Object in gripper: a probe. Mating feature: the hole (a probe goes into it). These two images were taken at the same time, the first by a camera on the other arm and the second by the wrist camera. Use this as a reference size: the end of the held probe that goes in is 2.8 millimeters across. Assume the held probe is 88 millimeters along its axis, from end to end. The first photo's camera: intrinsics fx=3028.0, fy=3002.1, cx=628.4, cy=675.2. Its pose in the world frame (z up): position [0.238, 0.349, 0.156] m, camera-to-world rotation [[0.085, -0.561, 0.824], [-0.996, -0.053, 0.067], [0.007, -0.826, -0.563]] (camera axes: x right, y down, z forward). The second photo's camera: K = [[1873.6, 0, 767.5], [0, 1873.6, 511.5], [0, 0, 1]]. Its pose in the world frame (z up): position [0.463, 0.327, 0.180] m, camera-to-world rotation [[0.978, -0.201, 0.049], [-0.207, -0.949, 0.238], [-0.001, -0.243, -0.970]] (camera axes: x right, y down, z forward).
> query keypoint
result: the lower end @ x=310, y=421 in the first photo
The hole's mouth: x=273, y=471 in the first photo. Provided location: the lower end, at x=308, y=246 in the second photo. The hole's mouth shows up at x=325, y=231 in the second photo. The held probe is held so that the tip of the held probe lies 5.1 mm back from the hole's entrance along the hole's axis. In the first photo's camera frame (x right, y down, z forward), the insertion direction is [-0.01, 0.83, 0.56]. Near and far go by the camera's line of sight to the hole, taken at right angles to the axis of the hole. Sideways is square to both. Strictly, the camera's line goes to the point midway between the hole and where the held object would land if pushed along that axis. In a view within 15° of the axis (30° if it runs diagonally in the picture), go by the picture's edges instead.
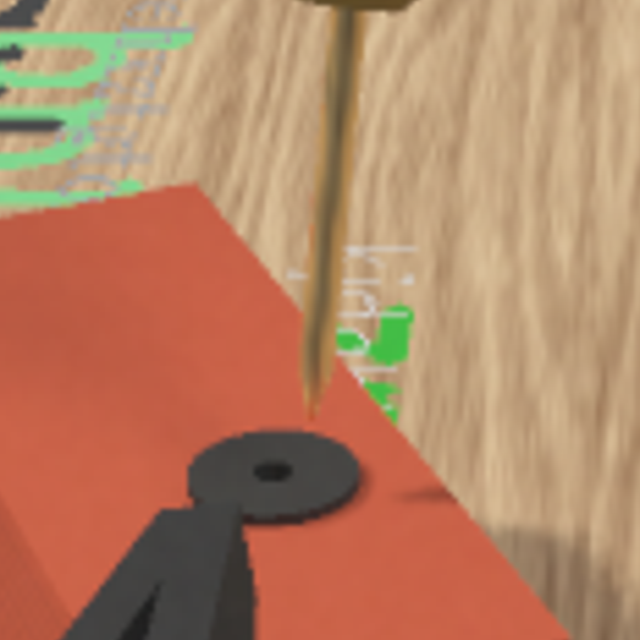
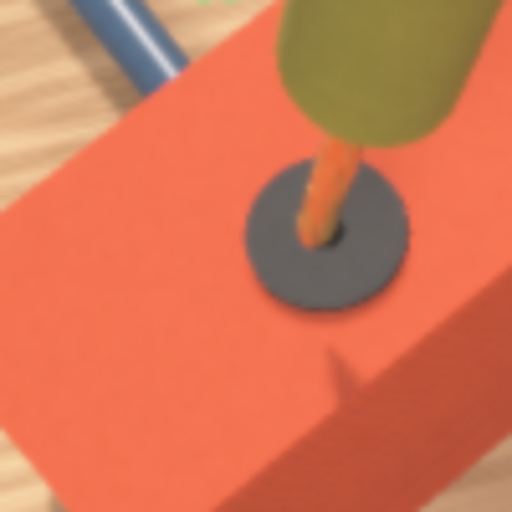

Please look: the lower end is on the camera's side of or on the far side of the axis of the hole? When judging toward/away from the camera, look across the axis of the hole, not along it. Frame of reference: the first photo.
camera's side
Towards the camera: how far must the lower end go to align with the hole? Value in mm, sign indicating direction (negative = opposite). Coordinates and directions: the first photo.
-1.4
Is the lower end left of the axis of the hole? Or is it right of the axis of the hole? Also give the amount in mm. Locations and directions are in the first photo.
3.1 mm right
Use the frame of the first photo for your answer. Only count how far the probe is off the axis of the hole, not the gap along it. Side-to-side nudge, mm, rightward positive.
-3.1 mm
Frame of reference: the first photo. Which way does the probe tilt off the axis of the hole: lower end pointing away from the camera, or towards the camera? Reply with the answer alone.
towards
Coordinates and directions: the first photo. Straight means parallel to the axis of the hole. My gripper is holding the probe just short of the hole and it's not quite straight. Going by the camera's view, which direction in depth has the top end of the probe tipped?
Away from the camera
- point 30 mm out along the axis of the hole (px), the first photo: x=248, y=116
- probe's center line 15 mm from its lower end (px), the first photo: x=328, y=228
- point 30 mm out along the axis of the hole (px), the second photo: x=222, y=55
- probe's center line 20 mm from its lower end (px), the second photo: x=342, y=146
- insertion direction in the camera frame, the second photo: [0.00, 0.24, 0.97]
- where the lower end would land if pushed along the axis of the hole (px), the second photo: x=323, y=269
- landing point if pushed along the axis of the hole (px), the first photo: x=313, y=478
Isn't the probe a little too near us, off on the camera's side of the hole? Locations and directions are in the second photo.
Yes
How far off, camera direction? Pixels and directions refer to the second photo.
2.9 mm too close to the camera.
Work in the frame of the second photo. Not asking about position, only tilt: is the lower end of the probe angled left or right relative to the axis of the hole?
left
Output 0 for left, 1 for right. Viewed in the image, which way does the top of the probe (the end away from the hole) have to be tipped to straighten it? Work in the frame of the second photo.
0
